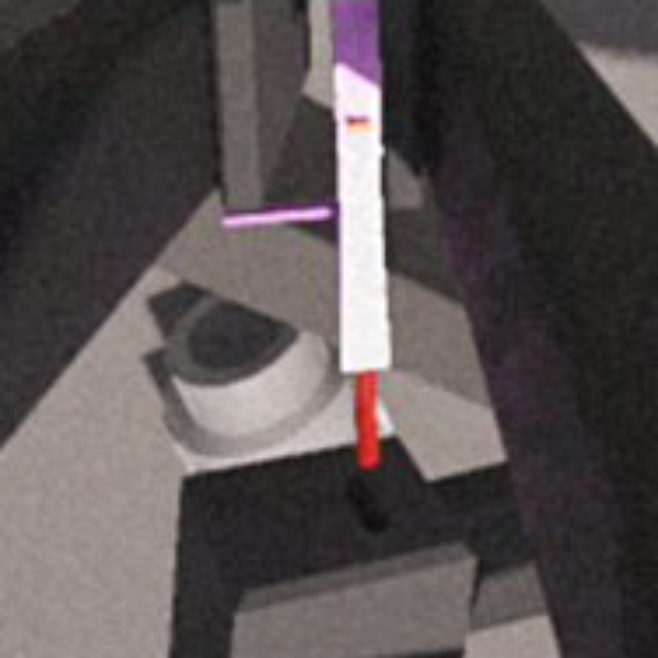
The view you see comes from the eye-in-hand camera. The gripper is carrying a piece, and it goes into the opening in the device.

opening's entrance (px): [365, 504]
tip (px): [365, 439]
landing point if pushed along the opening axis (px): [360, 489]

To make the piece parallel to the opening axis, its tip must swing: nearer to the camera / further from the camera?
nearer

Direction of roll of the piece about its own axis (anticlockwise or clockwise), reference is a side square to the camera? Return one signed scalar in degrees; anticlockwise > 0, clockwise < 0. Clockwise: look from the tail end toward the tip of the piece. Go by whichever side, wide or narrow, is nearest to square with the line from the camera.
3

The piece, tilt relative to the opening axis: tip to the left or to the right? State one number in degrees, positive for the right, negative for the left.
6

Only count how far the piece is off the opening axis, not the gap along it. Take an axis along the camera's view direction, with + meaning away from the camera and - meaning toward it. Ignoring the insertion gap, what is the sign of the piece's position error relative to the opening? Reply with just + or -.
+

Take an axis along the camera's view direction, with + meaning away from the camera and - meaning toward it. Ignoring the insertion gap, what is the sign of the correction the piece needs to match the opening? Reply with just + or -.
-

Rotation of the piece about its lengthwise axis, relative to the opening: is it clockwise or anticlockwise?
clockwise
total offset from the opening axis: 2 mm
